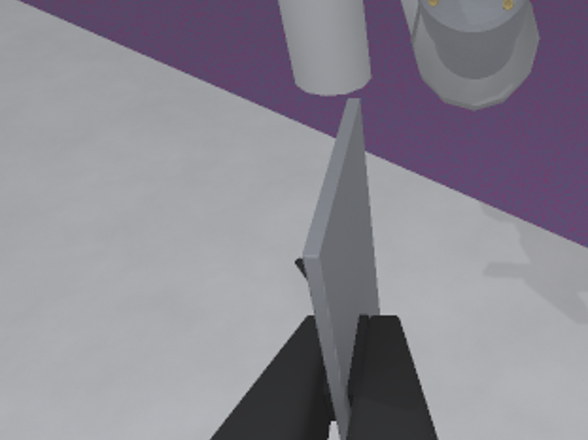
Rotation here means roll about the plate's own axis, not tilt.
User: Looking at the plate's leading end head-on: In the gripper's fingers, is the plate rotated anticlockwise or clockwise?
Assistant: anticlockwise
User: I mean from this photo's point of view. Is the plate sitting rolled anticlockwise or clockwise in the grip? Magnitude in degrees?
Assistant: 2° clockwise
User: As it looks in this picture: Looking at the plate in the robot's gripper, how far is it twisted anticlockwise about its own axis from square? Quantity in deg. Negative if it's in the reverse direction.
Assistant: -2
